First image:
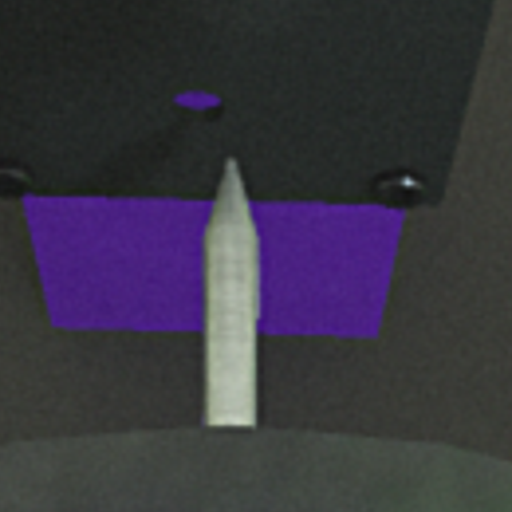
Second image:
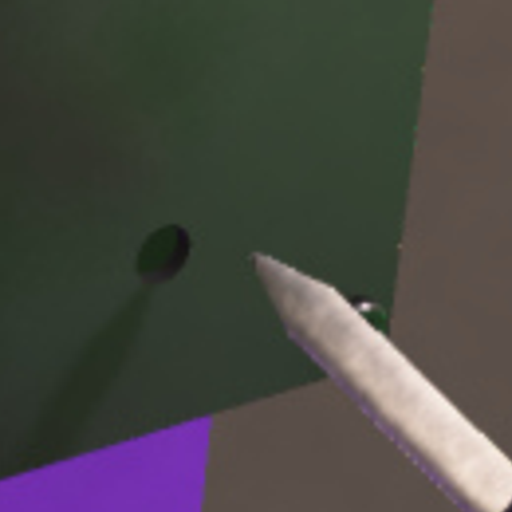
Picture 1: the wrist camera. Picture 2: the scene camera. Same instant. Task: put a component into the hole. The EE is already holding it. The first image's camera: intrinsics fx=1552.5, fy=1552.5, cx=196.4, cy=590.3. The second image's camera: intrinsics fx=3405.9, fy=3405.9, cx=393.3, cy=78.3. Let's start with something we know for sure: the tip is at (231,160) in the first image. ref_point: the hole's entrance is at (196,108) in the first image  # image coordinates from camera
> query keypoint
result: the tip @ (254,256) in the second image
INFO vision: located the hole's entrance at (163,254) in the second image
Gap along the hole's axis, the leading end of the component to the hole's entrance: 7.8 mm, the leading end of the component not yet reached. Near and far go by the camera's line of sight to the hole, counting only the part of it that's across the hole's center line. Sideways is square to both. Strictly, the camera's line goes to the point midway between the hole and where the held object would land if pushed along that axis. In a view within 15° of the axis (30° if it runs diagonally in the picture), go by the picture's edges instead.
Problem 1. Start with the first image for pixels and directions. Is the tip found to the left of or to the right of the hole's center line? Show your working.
Tip at (231,160), hole at (196,108)
Gap along the axis ≈ 7.8 mm
Pushed straight in, it lands at (233,93)
Its miss has a component of 36.0 px to the right
Scale that way ≈ 9.57 px/mm
Offset = 36.0 / 9.57 = 3.8 mm
So: Right
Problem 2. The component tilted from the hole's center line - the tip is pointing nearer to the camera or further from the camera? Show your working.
If it were straight, the component would be seen about 58° from end-on
It's seen about 69° from end-on
Its rear end leans 69 - 58 = 11° further from the camera, so its tip points nearer to the camera
So: Nearer
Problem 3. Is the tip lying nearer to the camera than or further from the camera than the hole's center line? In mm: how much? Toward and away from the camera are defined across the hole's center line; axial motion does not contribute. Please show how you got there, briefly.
The first image: tip at (231,160), hole at (196,108)
The second image: tip at (254,256), hole at (163,254)
Let g be the gap along the axis, d the offset away from the first image's camera, and s the offset to the right in the first image
s ≈ 3.8 mm
In the first image it looks 4.9 mm out along the axis: 0.83 g + 0.55 d - 0.01 s = 4.9
In the second image it looks -4.6 mm across the axis (down is positive): 0.76 d - 0.65 s = -4.6
Solving: g = 7.8 mm, d = -2.8 mm
So: Nearer, 2.8 mm
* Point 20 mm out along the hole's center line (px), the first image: (189,279)
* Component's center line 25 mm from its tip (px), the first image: (229,400)
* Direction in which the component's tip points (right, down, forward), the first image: [0.01, -1.00, 0.10]
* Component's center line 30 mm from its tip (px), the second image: (472,472)
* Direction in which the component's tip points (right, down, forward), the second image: [-0.61, -0.56, 0.56]
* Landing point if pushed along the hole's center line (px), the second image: (201,217)
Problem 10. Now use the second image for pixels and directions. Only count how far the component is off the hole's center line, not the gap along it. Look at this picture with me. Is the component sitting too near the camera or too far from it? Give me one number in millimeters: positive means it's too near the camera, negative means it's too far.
-1.1 mm
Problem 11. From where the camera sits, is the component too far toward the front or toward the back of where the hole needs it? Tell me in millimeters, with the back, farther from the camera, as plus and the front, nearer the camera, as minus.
+1.1 mm
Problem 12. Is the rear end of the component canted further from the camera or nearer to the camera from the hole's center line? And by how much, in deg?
Further, 8°
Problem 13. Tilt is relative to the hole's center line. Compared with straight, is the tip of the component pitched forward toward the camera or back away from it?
The tip is pitched forward toward the camera.
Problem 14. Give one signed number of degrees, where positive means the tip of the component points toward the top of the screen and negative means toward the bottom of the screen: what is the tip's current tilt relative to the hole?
7
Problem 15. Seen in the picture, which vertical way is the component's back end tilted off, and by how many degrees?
Down, 7°
